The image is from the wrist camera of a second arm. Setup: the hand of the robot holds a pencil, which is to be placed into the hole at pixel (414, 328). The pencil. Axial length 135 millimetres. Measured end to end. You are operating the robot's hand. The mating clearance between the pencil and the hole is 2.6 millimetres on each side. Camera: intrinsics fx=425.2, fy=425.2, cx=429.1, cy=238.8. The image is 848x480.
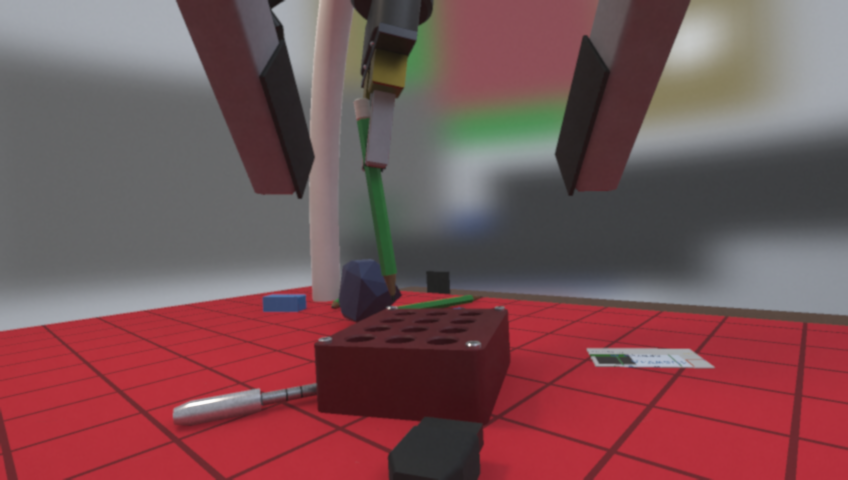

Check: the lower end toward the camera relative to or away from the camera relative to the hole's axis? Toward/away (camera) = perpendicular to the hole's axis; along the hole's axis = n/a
away

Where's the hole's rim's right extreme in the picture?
(428, 327)

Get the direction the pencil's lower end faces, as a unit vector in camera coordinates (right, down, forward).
[0.16, 0.99, 0.01]

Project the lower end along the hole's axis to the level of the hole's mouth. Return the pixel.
(394, 315)

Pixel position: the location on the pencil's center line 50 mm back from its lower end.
(381, 227)

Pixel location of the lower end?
(393, 301)

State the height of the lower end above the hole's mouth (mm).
9.3 mm

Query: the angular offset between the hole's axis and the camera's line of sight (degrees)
77.3°

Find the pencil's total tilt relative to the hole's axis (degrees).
6.2°
